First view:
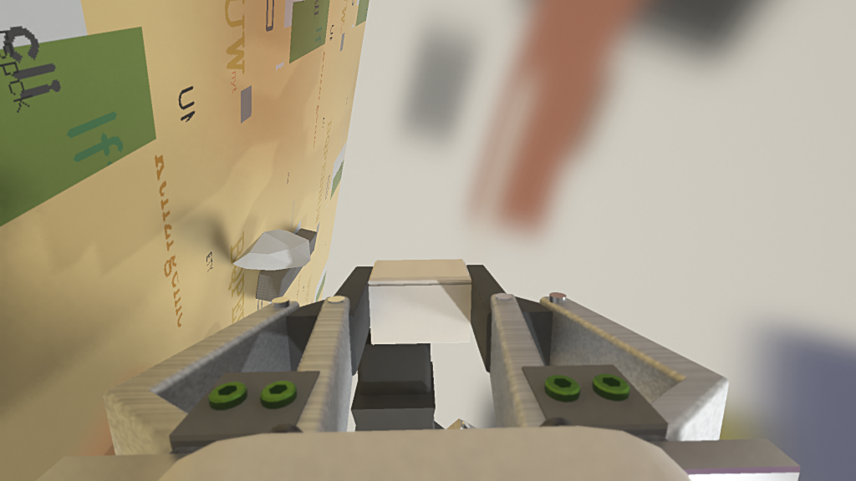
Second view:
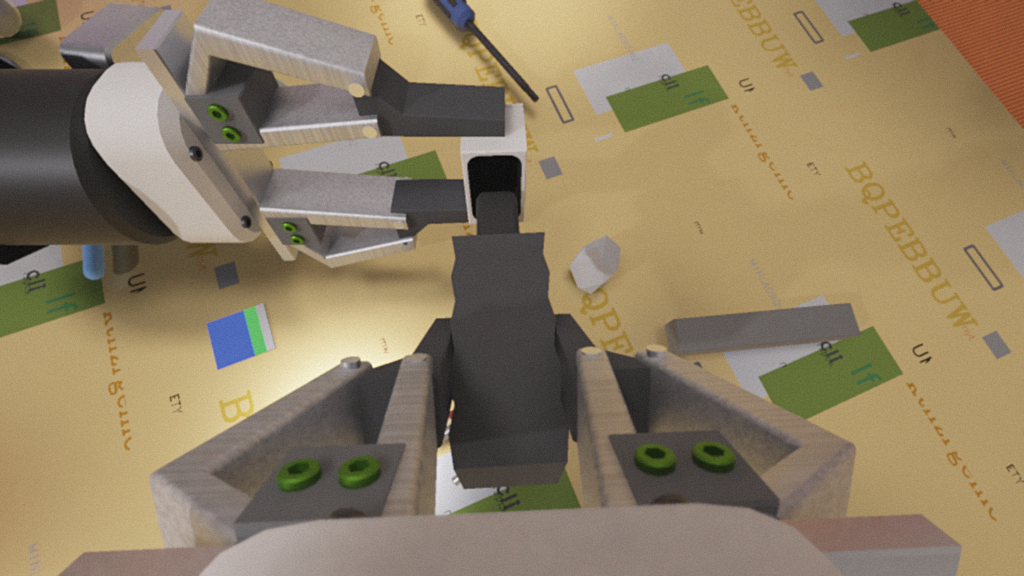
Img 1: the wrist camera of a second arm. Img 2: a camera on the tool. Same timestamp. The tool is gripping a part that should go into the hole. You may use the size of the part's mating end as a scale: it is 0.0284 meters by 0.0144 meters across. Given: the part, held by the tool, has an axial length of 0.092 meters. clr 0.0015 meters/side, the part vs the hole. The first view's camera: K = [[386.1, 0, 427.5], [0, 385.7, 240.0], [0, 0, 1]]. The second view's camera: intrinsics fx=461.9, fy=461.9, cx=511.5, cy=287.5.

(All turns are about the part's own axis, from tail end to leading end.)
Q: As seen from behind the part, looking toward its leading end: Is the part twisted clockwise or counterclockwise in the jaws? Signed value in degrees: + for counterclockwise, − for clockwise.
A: 0
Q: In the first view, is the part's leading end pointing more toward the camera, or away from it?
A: Toward
